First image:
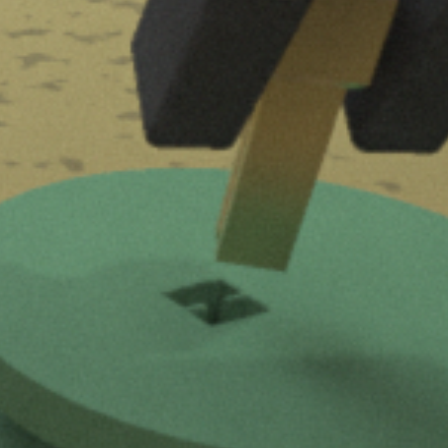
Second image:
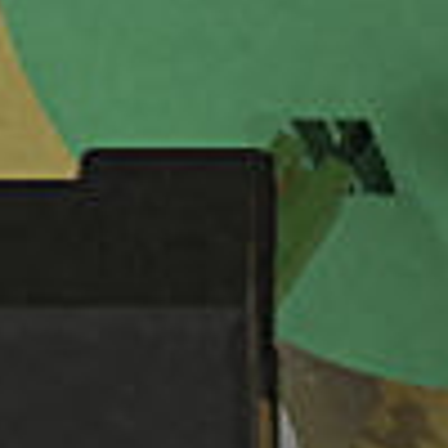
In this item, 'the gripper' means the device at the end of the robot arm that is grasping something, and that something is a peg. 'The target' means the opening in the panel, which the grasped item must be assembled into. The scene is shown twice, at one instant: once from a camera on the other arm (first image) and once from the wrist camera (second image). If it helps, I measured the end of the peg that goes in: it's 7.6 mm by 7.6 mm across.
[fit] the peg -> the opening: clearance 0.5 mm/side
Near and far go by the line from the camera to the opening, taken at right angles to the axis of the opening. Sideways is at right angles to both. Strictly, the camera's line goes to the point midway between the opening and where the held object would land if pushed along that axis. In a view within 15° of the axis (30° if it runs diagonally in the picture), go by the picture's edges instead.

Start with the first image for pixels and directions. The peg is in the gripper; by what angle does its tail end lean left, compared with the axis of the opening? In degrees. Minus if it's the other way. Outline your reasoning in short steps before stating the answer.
Tip at [249, 249]
20 mm back along its center line: [300, 82]
If it were straight, that would be at [287, 75]
The difference has a component of 14.5 px right
At about 10.21 px/mm, that's 14.5 / 10.21 = 1.4 mm
Its tail end leans asin(1.4 / 20) = 4° that way, so its tip points left
Final answer: -4
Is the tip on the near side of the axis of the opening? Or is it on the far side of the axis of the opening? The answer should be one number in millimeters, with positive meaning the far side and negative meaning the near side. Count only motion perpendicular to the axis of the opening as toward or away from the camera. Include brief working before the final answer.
The first image: tip at [249, 249], opening at [216, 301]
The second image: tip at [307, 177], opening at [344, 158]
Let g be the gap along the axis, d the offset away from the first image's camera, and s the offset to the right in the first image
s ≈ 2.4 mm
In the first image it looks 6.3 mm out along the axis: 0.89 g + 0.45 d = 6.3
In the second image it looks -1.4 mm across the axis (right is positive): -0.99 d - 0.1 s = -1.4
Solving: g = 6.5 mm, d = 1.2 mm
Final answer: 1.2
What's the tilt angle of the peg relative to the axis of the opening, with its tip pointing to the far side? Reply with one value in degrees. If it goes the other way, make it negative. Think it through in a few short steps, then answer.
Tip at [249, 249]
20 mm back along its center line: [300, 82]
If it were straight, that would be at [287, 75]
The difference has a component of 4.5 px to the near side
At about 2.95 px/mm, that's 4.5 / 2.95 = 1.5 mm
Its tail end leans asin(1.5 / 20) = 4° that way, so its tip points to the far side
Final answer: 4
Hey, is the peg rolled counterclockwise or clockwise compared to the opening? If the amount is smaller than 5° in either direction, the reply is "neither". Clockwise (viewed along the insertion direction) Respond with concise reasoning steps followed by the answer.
Across its tip, its midline runs from [215, 244] to [284, 254]
Matched to the opening, that would run from [222, 256] to [275, 243]
So it's rolled about 39° clockwise
Final answer: Clockwise
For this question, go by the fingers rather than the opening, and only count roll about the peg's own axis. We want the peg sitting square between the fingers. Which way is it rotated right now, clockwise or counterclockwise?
Right now it's rotated clockwise, by 15°.
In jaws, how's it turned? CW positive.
+15°
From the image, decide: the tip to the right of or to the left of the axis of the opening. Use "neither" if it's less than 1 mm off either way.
Right
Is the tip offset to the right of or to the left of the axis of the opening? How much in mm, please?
2.4 mm right
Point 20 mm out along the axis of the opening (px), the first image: [250, 135]
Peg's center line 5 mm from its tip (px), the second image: [284, 211]
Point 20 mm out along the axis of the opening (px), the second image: [230, 294]
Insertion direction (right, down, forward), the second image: [0.50, -0.61, 0.61]
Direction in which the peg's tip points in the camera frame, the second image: [0.42, -0.62, 0.67]
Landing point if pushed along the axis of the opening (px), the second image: [342, 136]
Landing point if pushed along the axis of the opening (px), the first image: [238, 299]
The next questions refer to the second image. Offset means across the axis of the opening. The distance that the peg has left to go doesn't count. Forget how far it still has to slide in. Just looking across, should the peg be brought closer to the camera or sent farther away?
farther away
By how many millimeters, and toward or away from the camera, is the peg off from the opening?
2.2 mm toward the camera.
